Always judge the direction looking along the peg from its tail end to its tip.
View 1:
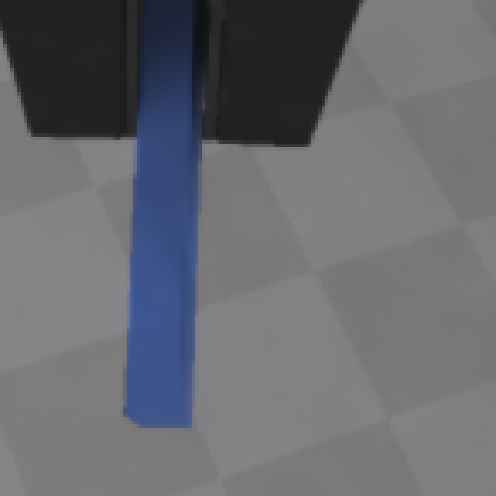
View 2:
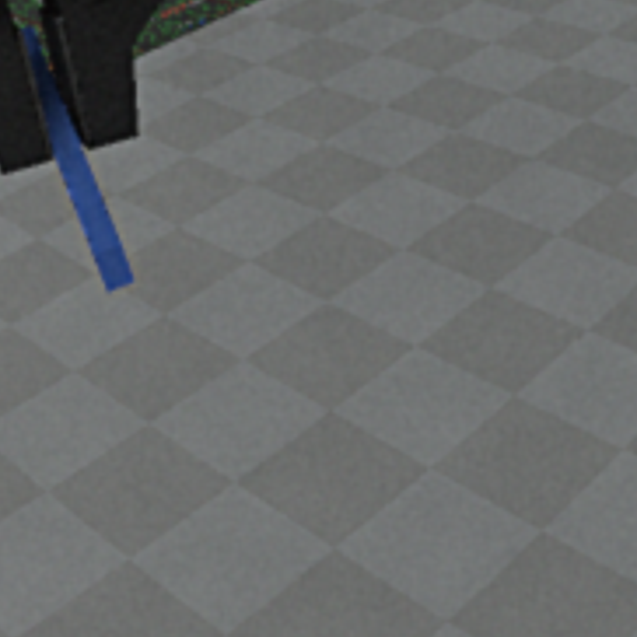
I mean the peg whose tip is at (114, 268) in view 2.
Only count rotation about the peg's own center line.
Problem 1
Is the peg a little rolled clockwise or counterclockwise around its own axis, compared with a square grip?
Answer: Clockwise
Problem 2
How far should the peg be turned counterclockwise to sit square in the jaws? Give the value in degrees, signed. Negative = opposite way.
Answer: +7
